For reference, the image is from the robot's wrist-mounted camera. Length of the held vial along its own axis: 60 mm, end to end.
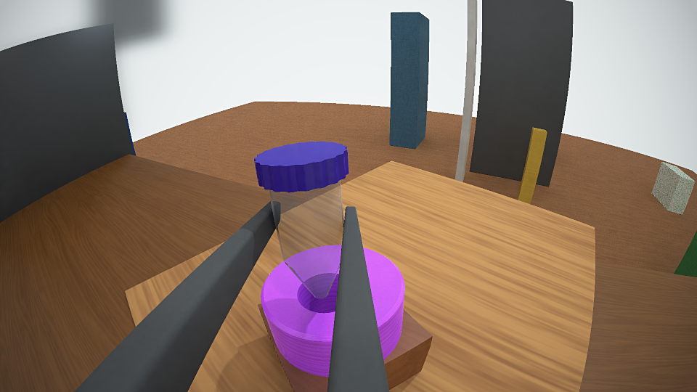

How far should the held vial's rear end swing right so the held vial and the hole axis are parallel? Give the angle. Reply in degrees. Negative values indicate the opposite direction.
0

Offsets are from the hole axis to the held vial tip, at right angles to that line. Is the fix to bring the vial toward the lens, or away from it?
Away from the lens, 5.9 mm.

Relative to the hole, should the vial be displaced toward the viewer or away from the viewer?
Away from the viewer
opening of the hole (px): [326, 291]
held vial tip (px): [320, 293]
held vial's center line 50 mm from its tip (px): [304, 182]
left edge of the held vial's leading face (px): [313, 294]
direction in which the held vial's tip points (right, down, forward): [0.07, 0.93, 0.37]
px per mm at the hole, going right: 2.2
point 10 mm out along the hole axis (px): [324, 274]
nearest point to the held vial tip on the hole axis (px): [325, 284]
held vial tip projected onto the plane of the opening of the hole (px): [322, 301]
